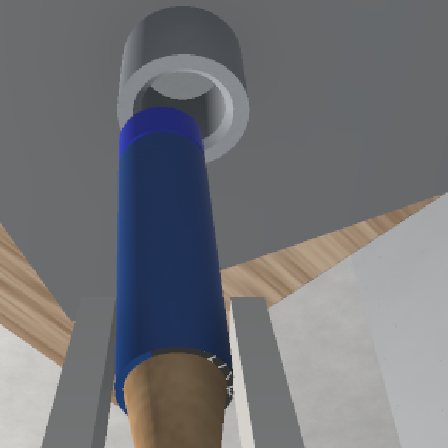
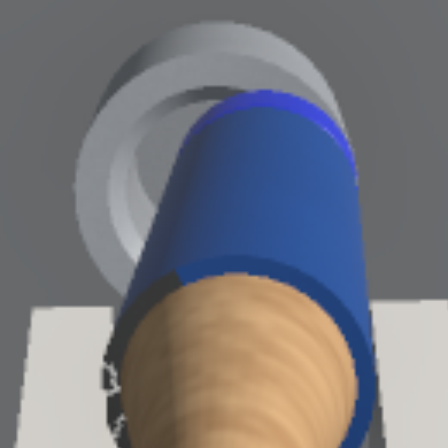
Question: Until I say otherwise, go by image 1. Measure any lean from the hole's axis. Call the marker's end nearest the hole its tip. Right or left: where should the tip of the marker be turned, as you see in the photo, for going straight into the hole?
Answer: right
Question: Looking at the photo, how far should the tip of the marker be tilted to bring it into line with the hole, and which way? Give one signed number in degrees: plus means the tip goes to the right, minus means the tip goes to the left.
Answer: 2°
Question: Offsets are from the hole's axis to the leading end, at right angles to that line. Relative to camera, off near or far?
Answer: Far
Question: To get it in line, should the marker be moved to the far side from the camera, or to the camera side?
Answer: To the camera side, 2.9 mm.
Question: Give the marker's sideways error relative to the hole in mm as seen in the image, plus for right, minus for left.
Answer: -5.1 mm
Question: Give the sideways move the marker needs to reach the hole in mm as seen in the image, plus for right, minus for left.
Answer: +5.1 mm
